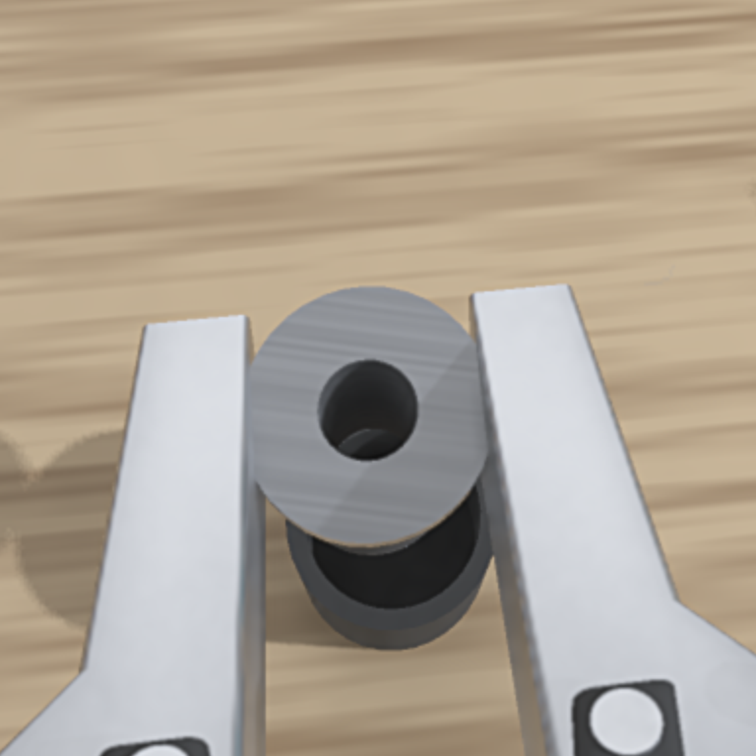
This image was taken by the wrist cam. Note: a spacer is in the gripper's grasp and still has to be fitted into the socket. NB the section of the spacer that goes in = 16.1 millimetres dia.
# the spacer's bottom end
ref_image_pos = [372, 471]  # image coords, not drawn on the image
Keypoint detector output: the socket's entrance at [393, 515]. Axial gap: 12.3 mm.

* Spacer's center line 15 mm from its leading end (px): [370, 441]
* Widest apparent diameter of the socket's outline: 183 px
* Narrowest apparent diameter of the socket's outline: 175 px
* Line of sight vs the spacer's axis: 10.5°
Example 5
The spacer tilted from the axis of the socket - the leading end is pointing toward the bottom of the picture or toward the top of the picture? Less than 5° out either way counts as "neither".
neither
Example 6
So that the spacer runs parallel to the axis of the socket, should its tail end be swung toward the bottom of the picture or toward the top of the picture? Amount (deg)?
0.0°
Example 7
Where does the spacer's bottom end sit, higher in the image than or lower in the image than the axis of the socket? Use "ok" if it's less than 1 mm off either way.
Higher
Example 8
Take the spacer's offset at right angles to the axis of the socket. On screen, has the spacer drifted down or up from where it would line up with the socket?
Up
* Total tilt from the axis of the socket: 0.0°
